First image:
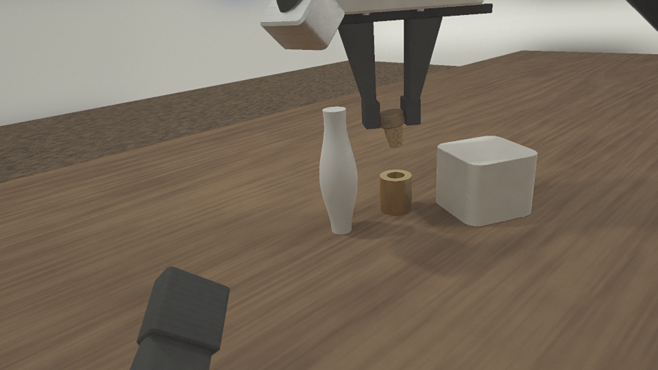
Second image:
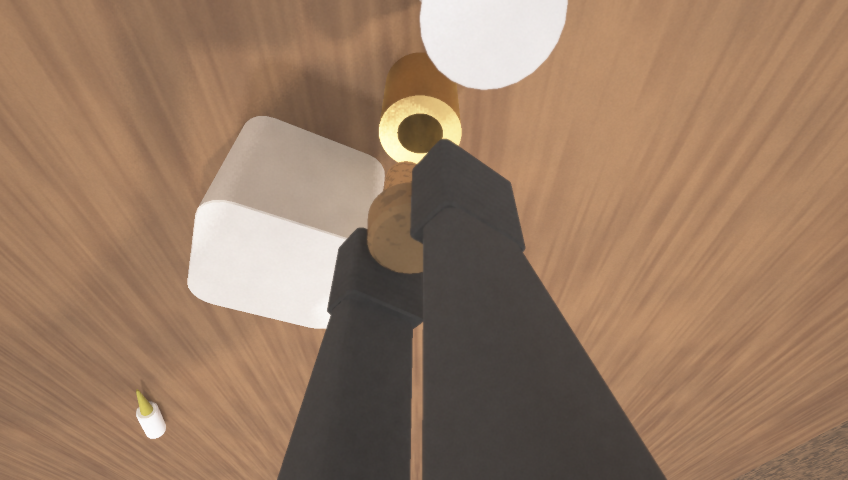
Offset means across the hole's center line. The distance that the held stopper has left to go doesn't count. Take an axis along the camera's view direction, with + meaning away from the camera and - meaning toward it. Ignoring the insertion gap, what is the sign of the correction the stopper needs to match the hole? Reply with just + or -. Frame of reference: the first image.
+
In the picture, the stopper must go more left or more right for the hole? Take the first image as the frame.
More left
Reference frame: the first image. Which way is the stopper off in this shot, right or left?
It's off to the right.
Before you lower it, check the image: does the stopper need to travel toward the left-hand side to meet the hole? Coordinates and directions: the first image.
Yes
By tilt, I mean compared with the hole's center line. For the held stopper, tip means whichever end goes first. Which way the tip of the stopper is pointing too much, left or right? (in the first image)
It points too much to the right.
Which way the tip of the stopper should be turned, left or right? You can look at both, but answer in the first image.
It should be turned to the left.
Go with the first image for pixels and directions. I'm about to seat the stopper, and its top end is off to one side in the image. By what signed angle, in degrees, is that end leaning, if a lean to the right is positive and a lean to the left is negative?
-9°
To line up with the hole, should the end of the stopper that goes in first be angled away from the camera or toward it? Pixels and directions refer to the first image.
toward
